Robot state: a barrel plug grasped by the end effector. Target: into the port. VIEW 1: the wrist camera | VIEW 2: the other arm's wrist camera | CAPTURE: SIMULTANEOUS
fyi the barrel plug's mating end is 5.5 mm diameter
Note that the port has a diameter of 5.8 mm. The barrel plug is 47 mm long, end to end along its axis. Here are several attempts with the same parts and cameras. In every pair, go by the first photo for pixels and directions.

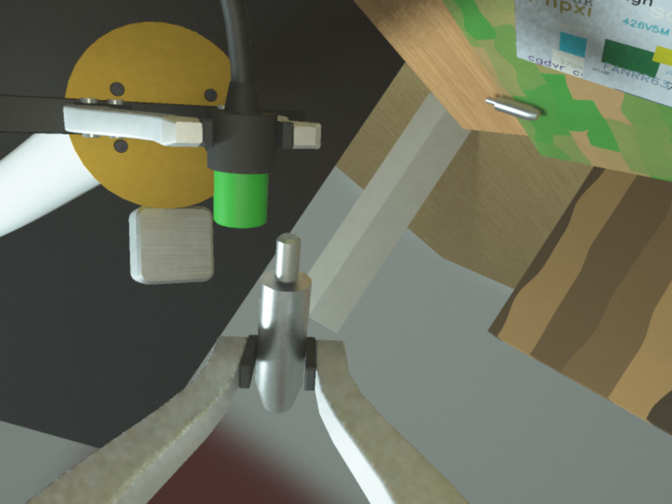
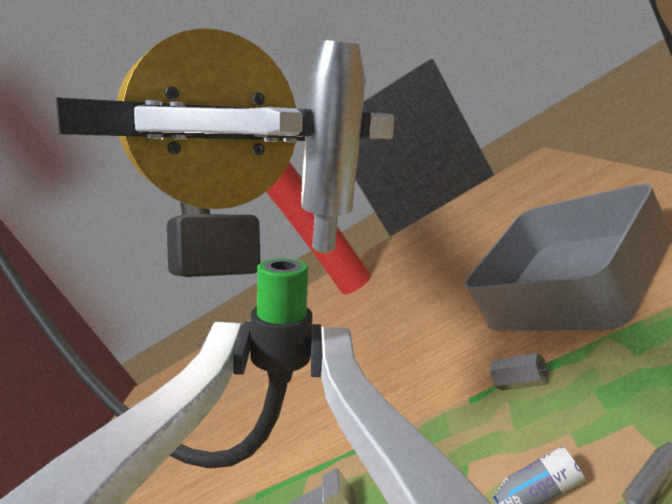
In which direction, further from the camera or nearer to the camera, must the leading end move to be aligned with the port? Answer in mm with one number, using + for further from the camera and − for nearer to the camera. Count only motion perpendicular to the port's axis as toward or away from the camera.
3
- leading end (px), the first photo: (289, 236)

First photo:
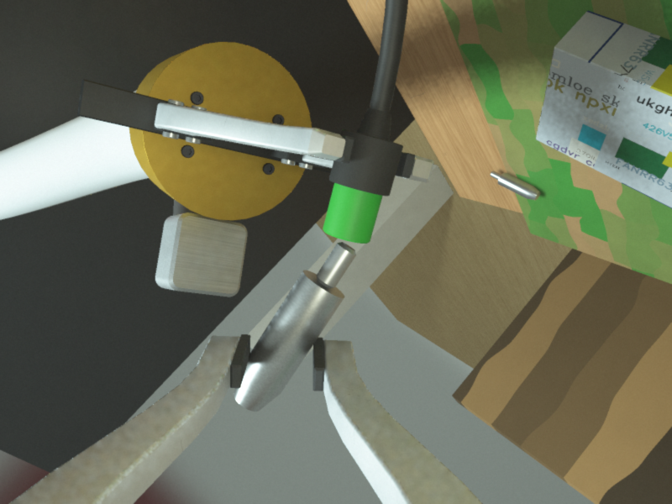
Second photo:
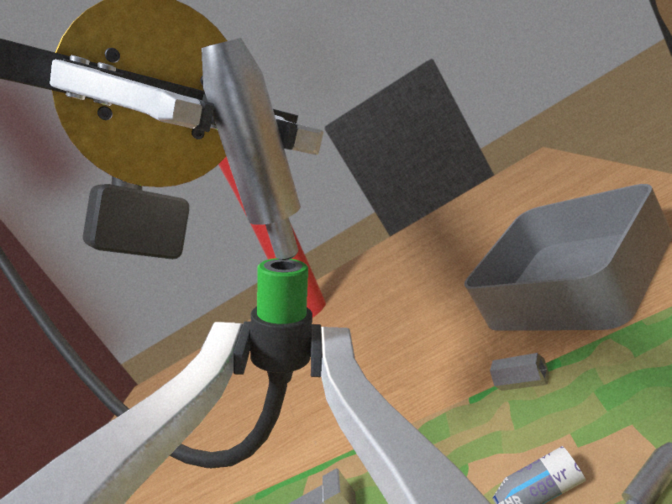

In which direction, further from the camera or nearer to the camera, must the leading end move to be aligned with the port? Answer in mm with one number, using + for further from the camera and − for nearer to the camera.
0
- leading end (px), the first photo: (348, 246)

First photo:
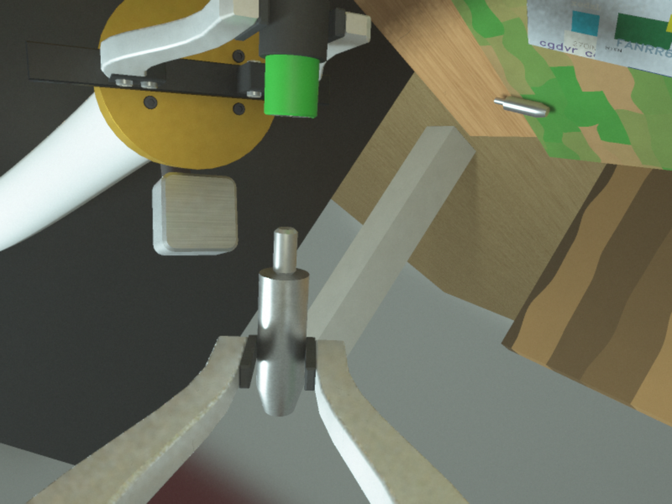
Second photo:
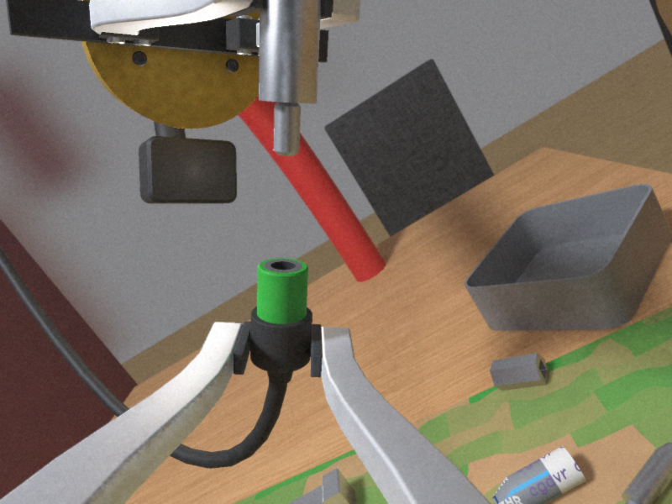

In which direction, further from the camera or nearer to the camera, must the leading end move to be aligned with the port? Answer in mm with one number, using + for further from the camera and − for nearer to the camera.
0
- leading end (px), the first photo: (286, 228)

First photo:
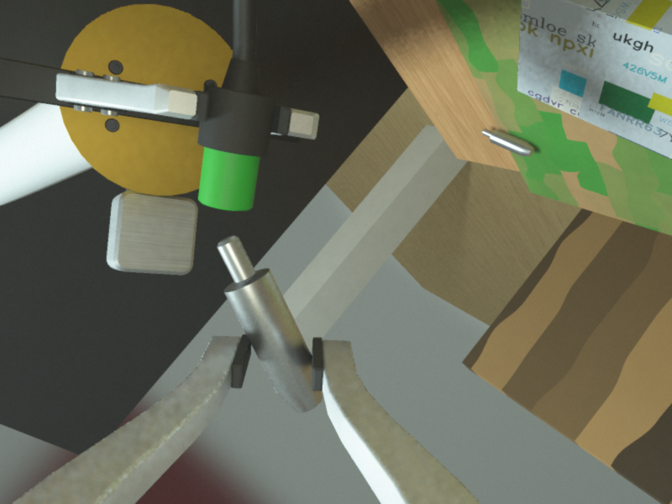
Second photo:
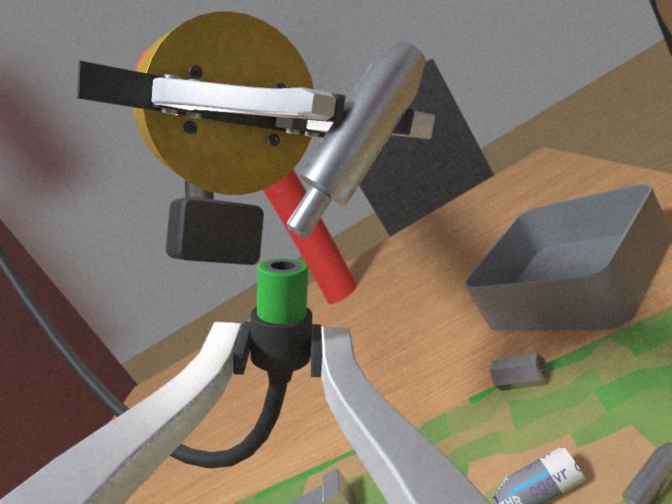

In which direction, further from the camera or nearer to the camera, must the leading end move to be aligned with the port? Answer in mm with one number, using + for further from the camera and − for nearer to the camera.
-6
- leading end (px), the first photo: (226, 239)

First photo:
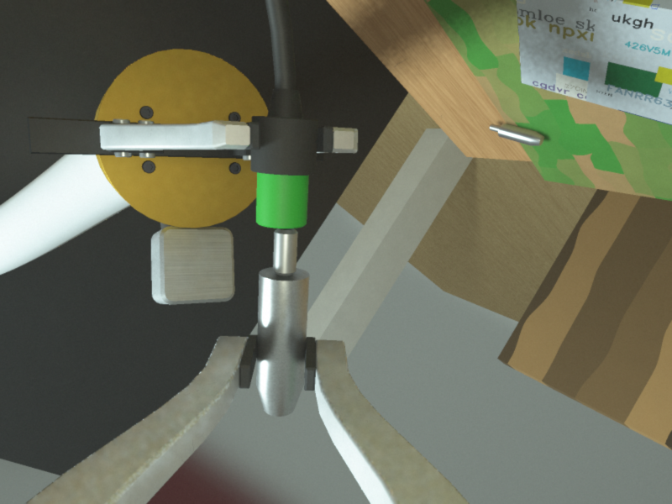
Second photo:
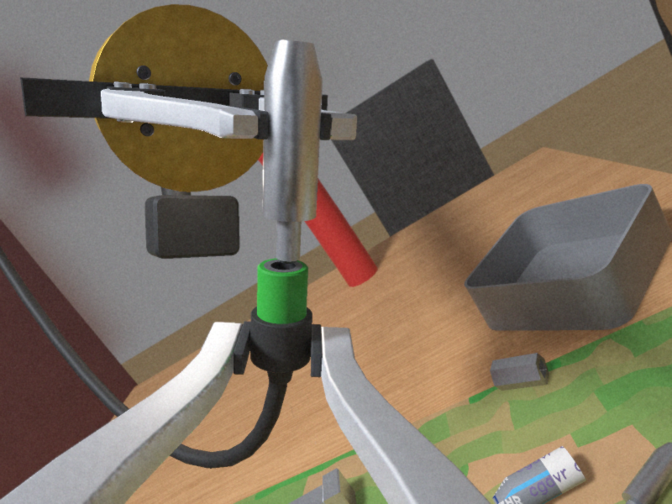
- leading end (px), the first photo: (286, 228)

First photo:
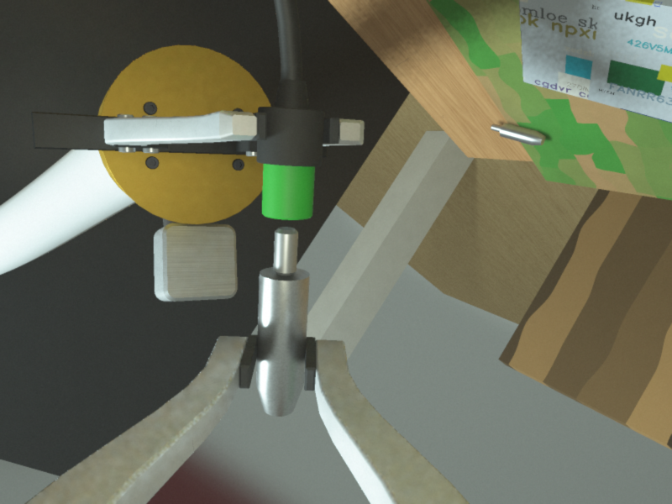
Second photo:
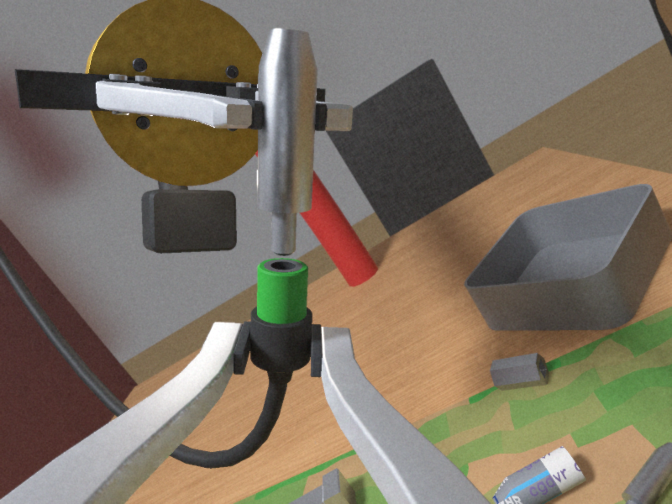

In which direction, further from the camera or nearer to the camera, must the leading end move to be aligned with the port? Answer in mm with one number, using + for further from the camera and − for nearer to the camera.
0
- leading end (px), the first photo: (286, 228)
